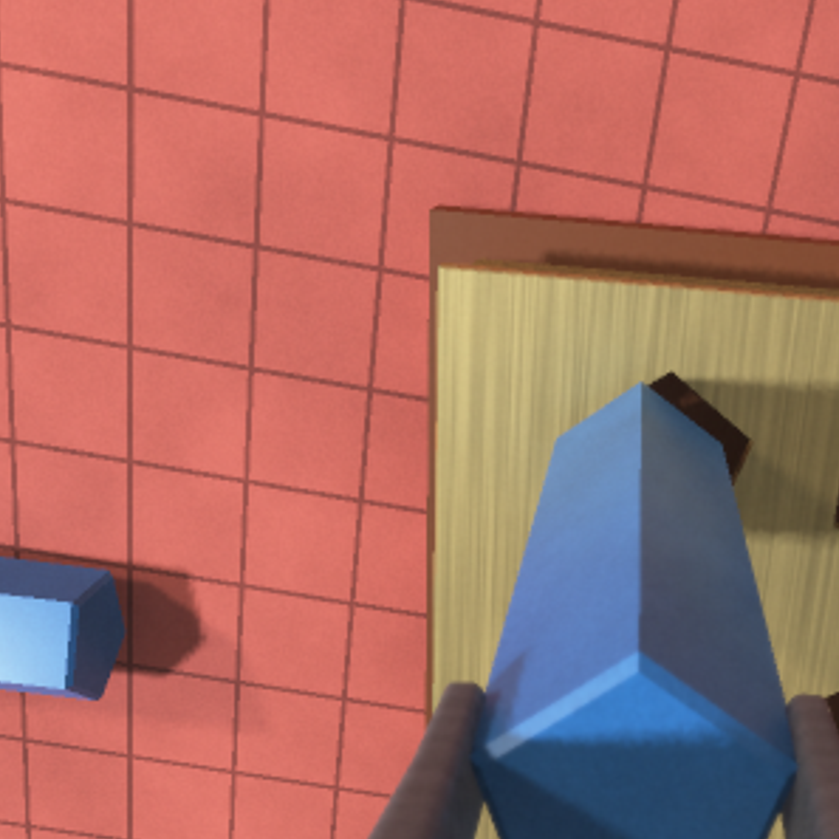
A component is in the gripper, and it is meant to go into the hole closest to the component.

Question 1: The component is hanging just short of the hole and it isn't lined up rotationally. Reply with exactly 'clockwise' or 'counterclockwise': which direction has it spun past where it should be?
counterclockwise
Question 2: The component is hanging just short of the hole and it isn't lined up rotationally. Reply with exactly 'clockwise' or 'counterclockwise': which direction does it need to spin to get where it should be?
clockwise
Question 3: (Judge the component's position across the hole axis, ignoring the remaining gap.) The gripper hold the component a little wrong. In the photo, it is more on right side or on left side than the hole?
Left side
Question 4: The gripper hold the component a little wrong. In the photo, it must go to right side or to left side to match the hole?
Right side
